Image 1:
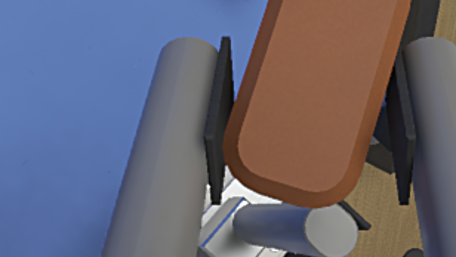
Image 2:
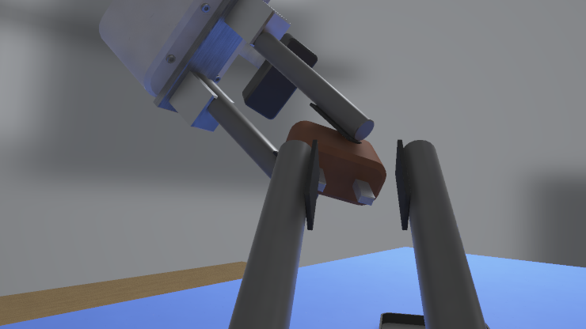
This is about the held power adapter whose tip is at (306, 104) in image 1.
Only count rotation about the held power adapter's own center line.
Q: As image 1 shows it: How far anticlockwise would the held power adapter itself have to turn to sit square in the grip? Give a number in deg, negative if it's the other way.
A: +17.1

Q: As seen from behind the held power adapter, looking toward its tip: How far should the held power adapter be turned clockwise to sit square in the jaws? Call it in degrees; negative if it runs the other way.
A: -17.1

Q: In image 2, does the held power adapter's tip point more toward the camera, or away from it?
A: toward
